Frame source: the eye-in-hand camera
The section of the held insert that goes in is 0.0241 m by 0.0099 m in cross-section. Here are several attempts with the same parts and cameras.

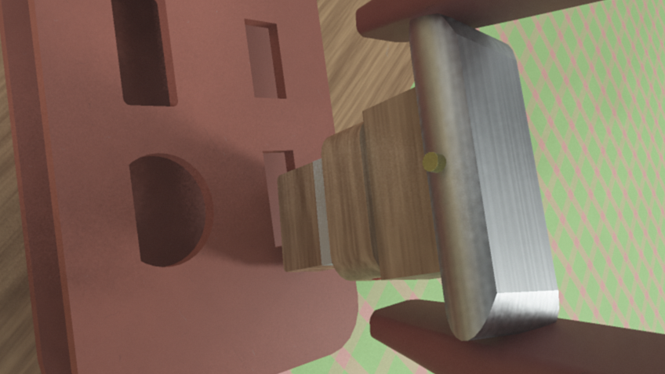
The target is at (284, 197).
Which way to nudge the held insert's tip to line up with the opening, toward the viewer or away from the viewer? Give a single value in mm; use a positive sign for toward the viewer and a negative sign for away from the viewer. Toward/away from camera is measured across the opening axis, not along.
0.2

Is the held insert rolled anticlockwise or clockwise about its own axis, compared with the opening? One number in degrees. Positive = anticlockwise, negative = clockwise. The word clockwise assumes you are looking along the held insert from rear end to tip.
-9.2
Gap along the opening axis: 2.1 mm

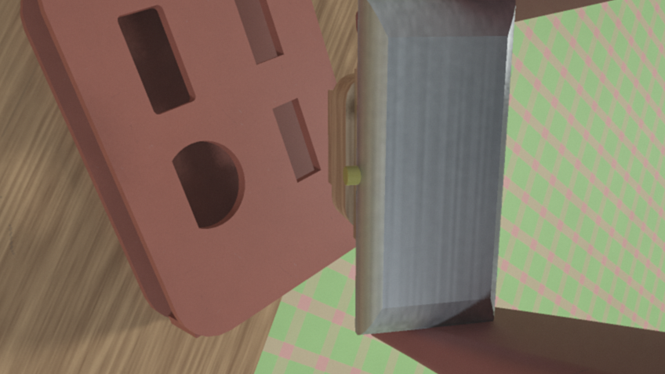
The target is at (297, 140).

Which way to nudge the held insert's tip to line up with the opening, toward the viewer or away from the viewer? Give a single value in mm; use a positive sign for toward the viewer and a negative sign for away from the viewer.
-5.4

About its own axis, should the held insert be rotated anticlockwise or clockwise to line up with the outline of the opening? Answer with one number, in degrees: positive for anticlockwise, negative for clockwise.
18.0
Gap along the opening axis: 29.0 mm

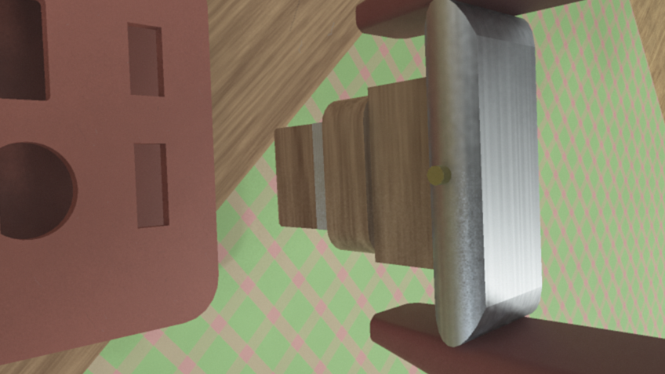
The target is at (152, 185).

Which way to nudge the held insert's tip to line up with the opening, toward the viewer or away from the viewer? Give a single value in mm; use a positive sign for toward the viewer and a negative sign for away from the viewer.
16.6

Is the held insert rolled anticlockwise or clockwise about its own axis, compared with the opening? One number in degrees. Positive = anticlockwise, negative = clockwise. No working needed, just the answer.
1.2
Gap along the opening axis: 42.4 mm

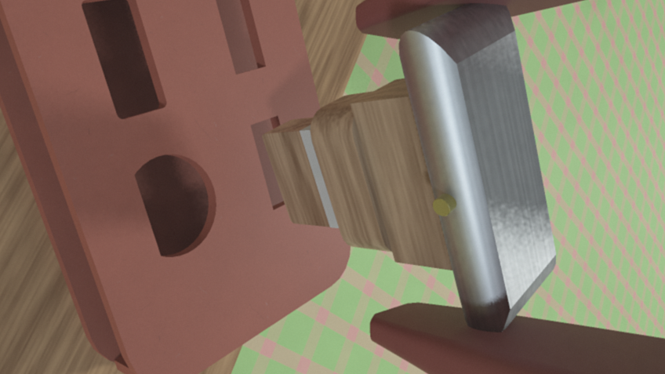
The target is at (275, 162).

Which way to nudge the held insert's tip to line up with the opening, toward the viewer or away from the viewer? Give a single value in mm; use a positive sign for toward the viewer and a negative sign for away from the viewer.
-6.8

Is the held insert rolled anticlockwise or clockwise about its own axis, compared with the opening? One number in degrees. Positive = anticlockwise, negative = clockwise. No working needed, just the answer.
5.5
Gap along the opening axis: 13.5 mm

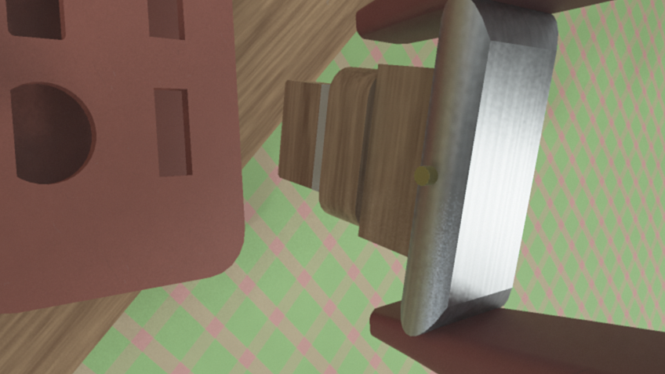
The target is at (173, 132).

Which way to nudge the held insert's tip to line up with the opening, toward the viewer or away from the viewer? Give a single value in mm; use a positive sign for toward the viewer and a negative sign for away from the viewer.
17.8

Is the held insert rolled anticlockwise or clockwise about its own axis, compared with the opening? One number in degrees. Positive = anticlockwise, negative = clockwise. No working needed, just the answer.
0.0
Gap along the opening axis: 32.1 mm
